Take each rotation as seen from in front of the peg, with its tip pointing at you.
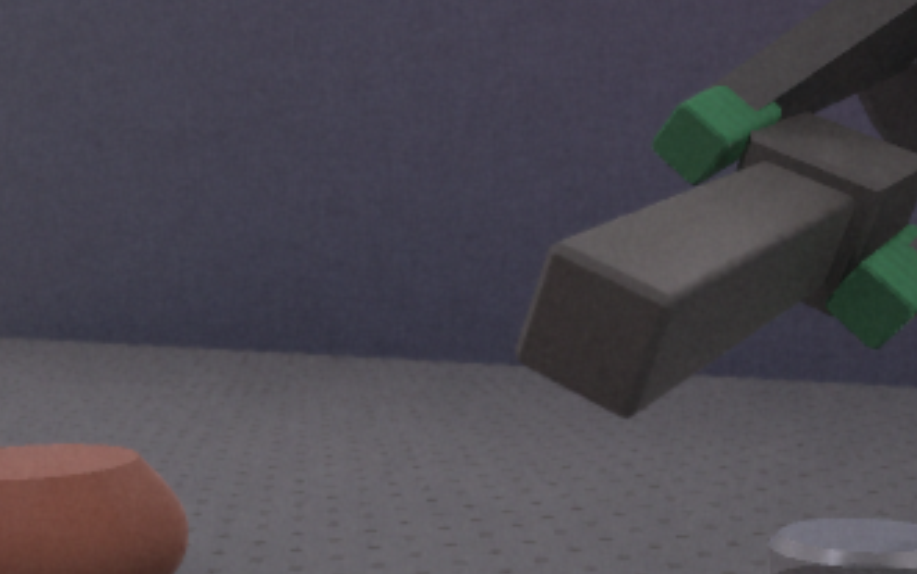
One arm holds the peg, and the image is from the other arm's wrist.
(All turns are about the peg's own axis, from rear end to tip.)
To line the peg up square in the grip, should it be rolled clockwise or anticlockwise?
clockwise
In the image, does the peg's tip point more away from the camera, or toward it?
toward
